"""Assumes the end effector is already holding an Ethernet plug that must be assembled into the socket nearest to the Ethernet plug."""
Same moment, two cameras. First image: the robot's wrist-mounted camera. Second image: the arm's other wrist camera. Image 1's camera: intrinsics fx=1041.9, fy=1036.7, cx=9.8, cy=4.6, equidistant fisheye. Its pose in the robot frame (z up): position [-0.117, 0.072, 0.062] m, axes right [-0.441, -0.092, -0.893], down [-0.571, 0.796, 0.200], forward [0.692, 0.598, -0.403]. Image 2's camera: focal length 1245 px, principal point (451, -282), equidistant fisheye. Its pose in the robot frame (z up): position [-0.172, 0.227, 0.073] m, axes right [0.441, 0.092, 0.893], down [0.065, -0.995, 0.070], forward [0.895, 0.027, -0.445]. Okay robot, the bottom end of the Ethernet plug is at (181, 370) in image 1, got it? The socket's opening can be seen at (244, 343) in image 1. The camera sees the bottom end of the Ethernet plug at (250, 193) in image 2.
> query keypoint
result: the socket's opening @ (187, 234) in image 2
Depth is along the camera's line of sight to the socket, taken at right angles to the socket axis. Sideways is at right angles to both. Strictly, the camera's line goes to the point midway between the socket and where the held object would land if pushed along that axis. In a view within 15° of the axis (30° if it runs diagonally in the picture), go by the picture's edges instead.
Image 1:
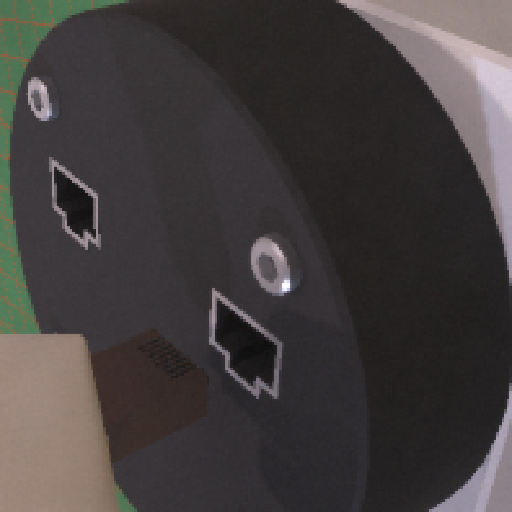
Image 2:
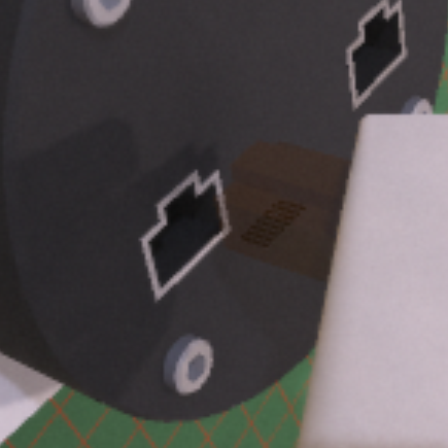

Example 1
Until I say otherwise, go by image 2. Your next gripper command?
Tilt the Ethernet plug's back end 3° to the far side, pivoting on its tip. Shift the Ethernet plug 6.5 mm toward the bottom of the picture. Then guide it straight in.
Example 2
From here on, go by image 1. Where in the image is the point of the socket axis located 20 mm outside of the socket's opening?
(102, 403)
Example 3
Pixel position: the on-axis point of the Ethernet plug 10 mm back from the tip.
(113, 402)
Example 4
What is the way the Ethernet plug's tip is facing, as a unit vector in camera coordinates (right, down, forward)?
[0.87, -0.24, 0.42]
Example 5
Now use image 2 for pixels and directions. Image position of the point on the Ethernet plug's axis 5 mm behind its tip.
(289, 205)
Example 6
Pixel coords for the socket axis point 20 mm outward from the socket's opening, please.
(347, 289)
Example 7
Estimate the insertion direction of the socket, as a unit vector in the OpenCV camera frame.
[-0.89, -0.07, 0.44]
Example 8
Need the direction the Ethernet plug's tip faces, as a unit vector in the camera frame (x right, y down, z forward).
[-0.87, -0.05, 0.48]
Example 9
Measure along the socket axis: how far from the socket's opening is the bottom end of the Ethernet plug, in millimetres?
6.0 mm
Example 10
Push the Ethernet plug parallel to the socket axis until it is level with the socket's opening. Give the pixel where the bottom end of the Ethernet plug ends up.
(205, 178)
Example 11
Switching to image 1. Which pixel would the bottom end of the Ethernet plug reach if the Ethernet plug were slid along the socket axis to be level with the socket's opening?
(220, 353)
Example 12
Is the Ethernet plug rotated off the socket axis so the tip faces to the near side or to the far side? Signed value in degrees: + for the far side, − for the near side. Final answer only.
0
